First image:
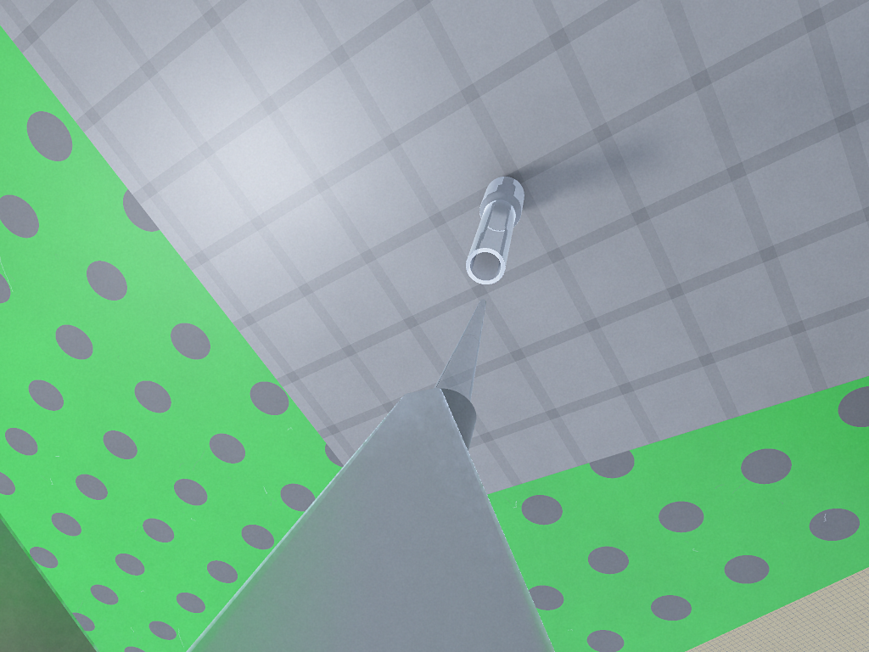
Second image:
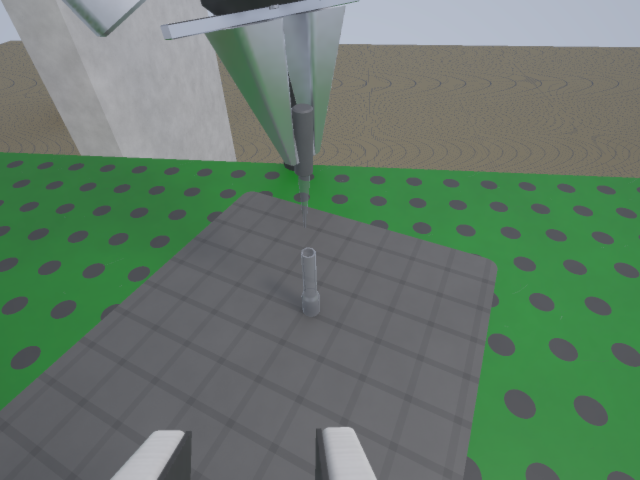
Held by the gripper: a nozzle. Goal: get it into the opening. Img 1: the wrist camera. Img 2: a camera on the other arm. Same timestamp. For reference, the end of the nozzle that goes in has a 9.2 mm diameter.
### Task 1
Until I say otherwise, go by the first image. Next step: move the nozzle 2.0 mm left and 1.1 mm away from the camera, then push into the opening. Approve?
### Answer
Not yet. Swing the nozzle's rear end 2° right, pivoting on its tip. Then make that move, and push it straight in.
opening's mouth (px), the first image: [485, 266]
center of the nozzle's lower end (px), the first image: [483, 301]
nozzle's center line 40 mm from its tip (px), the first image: [456, 381]
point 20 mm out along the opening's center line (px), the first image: [478, 293]
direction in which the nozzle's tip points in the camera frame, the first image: [0.21, -0.48, 0.85]
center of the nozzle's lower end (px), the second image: [305, 227]
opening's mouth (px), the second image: [308, 252]
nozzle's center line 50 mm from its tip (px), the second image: [303, 173]
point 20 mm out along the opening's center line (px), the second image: [307, 234]
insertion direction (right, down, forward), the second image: [0.01, 0.74, 0.67]
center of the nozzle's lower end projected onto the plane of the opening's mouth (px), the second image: [306, 251]
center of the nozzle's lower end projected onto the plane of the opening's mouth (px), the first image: [492, 264]
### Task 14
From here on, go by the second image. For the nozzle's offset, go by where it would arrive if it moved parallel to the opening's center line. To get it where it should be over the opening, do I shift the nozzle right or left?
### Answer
right
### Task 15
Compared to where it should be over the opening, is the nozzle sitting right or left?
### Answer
left
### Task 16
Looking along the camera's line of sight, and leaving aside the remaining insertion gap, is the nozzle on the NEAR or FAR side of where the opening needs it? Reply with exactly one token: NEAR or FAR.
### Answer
FAR
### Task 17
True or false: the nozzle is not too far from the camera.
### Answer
False
